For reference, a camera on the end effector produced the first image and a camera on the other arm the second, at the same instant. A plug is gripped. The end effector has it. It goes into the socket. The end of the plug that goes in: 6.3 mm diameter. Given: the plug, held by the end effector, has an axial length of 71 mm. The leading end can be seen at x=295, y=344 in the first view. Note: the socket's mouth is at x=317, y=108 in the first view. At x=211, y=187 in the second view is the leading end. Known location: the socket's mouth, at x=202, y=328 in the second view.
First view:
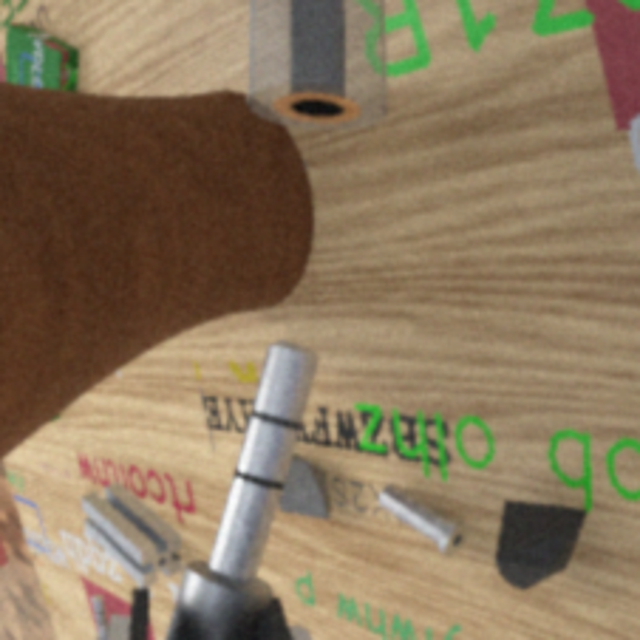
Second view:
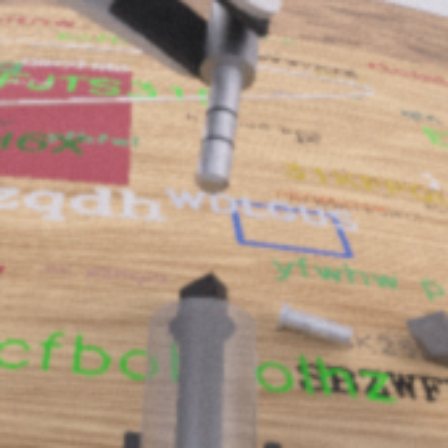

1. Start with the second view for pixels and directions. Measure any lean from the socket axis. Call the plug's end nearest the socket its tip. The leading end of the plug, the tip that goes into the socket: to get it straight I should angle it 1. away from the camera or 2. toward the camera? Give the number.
2
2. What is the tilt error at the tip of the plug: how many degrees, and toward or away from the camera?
8° away from the camera
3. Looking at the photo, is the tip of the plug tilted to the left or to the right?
To the left.
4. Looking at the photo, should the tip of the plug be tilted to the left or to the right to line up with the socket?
To the right.
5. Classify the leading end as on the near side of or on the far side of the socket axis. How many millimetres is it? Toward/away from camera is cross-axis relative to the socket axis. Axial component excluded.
near side, 1 mm
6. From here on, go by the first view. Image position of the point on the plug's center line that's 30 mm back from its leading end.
x=230, y=577
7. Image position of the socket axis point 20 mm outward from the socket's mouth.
x=312, y=261
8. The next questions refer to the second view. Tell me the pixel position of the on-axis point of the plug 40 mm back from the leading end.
x=232, y=42
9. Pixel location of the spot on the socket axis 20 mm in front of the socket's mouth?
x=203, y=232
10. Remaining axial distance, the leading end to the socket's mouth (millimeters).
30 mm
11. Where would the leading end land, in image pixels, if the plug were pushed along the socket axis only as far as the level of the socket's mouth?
x=210, y=326
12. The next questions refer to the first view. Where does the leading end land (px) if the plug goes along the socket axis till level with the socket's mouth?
x=305, y=108
